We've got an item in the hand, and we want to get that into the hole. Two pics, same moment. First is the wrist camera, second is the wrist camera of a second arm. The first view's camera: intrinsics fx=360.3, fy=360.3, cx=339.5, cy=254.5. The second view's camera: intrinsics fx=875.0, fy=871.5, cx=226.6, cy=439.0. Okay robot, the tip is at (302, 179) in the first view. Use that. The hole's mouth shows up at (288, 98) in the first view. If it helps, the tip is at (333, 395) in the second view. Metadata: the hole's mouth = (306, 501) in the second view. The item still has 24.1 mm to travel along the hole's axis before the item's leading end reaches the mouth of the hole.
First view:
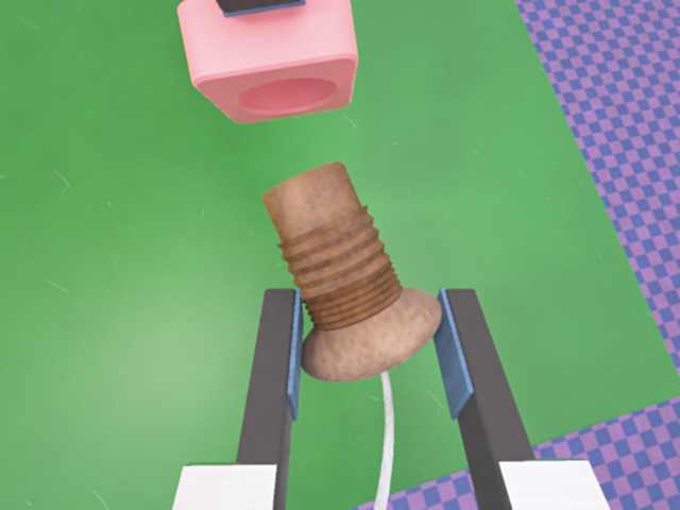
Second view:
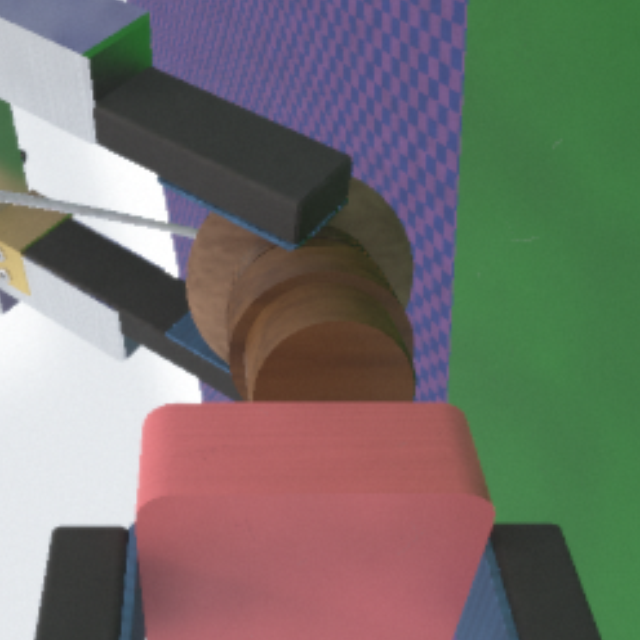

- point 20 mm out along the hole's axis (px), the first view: (299, 164)
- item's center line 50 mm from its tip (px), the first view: (361, 314)
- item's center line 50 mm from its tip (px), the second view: (302, 291)
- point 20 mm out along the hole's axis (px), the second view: (297, 413)
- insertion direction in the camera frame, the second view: [0.01, 0.71, -0.71]
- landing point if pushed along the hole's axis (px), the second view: (349, 499)
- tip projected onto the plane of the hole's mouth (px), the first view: (289, 104)

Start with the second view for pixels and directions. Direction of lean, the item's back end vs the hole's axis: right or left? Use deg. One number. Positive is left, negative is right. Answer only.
3

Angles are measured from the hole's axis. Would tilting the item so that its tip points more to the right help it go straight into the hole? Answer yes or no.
no

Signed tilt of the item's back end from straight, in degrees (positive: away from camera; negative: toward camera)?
+14°

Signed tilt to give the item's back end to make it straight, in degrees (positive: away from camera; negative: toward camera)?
-14°

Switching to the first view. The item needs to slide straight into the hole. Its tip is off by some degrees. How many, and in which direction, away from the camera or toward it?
2 degrees, away from the camera.

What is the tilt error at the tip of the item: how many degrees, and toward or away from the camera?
2° away from the camera
